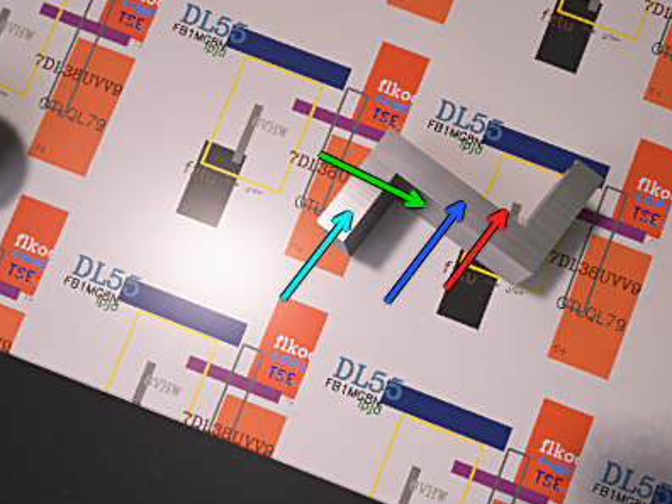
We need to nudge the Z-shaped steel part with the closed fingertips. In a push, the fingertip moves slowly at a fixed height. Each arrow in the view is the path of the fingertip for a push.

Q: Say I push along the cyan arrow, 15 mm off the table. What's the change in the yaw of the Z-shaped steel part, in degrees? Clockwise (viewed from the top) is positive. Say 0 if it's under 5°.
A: 12
